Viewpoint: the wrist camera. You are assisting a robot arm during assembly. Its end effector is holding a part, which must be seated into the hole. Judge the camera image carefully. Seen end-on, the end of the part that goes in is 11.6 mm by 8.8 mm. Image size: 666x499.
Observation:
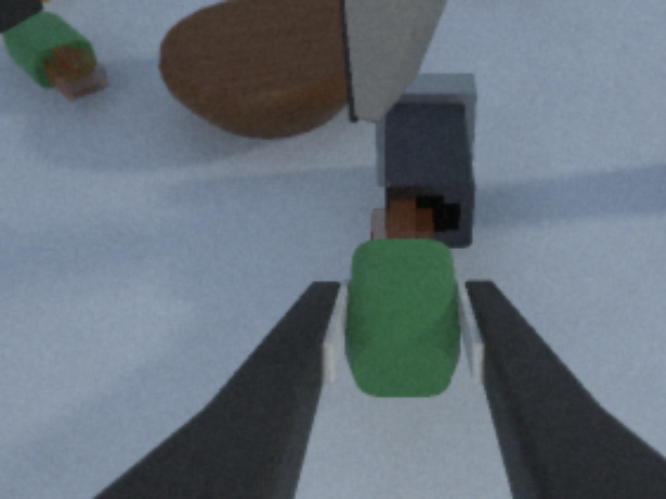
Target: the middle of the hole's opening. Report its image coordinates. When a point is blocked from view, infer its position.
(429, 217)
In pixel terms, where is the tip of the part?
(402, 223)
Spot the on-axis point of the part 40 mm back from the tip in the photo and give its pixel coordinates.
(402, 358)
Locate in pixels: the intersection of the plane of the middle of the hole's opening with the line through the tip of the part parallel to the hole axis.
(402, 218)
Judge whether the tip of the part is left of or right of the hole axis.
left
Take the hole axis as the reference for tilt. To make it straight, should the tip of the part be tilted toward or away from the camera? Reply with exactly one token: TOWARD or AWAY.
TOWARD
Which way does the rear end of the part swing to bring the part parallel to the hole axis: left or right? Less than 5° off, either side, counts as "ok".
ok
